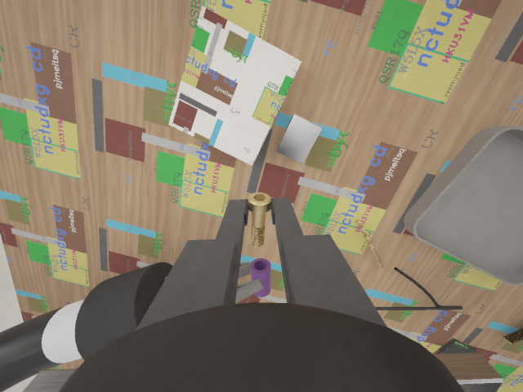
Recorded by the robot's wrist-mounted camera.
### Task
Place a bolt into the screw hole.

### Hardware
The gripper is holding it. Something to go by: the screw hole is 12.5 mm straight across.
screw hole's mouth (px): (260, 265)
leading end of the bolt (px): (257, 243)
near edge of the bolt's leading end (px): (257, 247)
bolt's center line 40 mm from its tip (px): (259, 207)
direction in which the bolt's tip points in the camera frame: [-0.04, 0.85, 0.52]
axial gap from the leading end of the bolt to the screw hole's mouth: 23 mm
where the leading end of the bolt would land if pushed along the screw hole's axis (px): (258, 262)
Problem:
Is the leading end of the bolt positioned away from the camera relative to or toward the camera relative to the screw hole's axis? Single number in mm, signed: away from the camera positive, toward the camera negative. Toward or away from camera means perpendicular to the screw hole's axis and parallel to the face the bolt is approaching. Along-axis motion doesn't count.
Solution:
4
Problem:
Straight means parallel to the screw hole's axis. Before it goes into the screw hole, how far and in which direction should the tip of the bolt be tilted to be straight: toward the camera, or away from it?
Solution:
8° toward the camera
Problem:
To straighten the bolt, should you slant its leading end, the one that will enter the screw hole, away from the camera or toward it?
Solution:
toward
